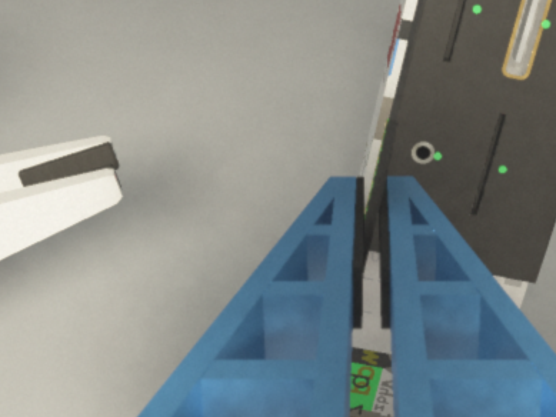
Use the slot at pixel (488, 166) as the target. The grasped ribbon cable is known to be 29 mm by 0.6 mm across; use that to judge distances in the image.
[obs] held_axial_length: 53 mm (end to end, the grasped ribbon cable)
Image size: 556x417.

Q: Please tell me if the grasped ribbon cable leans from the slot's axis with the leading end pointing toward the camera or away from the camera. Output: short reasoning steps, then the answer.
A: Leading end at (373, 181)
50 mm back along its center line: (377, 208)
If it were straight, that would be at (370, 310)
The difference has a component of 90.9 px toward the camera
At about 5.33 px/mm, that's 90.9 / 5.33 = 17.1 mm
Its tail end leans asin(17.1 / 50) = 20° that way, so its leading end points away from the camera
=> Away

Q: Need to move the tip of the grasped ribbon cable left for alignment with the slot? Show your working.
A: Leading end at (373, 181), slot at (488, 166)
Gap along the axis ≈ 33.7 mm
Pushed straight in, it lands at (374, 125)
Its miss has a component of 106.9 px left
Scale that way ≈ 3.79 px/mm
Offset = 106.9 / 3.79 = 28.2 mm
=> No

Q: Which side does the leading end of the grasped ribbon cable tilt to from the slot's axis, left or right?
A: Left

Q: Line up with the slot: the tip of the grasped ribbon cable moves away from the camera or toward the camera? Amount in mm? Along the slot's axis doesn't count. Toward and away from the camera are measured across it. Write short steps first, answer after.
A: Leading end at (373, 181), slot at (488, 166)
Gap along the axis ≈ 33.7 mm
Pushed straight in, it lands at (374, 125)
Its miss has a component of 56.3 px toward the camera
Scale that way ≈ 3.48 px/mm
Offset = 56.3 / 3.48 = 16.2 mm
=> 16.2 mm away

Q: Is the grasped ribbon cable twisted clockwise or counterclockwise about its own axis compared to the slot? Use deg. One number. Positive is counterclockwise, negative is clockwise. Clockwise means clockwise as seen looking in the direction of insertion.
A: -1

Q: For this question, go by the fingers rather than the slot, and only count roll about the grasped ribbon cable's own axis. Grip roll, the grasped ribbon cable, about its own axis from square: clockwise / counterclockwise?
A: Clockwise
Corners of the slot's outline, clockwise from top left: (500, 114), (506, 115), (476, 215), (471, 214)
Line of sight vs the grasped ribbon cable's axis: 5°
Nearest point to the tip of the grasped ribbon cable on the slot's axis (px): (506, 227)
